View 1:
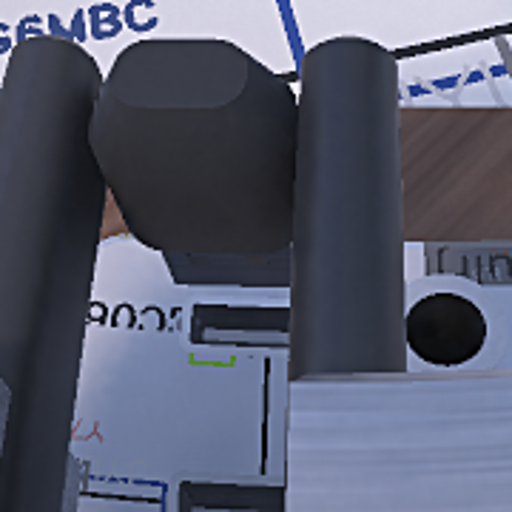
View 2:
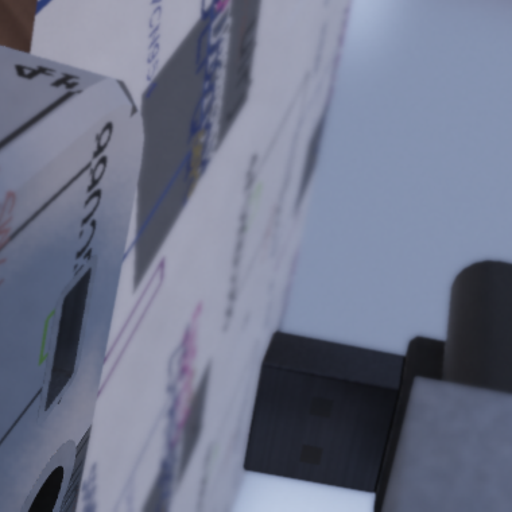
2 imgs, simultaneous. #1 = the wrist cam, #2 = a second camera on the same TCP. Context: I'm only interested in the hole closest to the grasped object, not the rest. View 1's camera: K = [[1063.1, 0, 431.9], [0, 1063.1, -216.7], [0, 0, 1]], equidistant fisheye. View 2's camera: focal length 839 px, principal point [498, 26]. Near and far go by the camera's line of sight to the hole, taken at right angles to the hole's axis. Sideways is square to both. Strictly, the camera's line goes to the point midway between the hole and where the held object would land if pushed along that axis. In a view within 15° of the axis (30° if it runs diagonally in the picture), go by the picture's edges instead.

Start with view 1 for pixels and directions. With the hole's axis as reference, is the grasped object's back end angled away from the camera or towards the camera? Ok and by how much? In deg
2.9° away
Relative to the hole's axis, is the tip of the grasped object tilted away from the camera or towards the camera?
Towards
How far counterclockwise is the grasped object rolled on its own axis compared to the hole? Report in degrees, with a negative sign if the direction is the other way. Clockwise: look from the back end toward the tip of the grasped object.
0.0
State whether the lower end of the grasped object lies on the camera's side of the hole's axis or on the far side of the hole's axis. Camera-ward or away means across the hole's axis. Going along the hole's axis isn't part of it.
Camera's side
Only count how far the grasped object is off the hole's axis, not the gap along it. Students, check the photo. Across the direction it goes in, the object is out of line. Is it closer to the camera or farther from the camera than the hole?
Closer
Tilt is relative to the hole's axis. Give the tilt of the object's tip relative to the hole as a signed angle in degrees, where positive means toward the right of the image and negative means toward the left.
+3.0°
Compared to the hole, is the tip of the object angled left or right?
Right.
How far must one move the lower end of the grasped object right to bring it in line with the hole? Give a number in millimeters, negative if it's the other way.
0
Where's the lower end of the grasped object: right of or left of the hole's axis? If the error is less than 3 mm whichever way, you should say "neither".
neither
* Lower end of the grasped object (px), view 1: [238, 266]
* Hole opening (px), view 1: [247, 326]
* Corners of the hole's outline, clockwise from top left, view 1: [192, 303], [305, 308], [304, 349], [189, 343]
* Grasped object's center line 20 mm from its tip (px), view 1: [203, 155]
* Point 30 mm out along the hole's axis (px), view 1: [220, 200]
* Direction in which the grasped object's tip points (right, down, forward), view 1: [0.00, 0.79, 0.61]
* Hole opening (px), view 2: [67, 338]
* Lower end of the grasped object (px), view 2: [257, 399]
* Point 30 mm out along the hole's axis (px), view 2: [397, 427]
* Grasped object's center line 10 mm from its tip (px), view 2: [369, 420]
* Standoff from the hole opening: 17 mm
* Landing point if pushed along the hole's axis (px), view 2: [63, 347]
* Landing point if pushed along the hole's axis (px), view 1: [252, 331]
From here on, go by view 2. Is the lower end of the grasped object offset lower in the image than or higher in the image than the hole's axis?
Lower
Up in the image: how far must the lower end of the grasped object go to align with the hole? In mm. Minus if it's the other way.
1
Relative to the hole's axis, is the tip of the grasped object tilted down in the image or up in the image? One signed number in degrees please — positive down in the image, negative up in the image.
4.1
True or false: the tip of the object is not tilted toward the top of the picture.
True
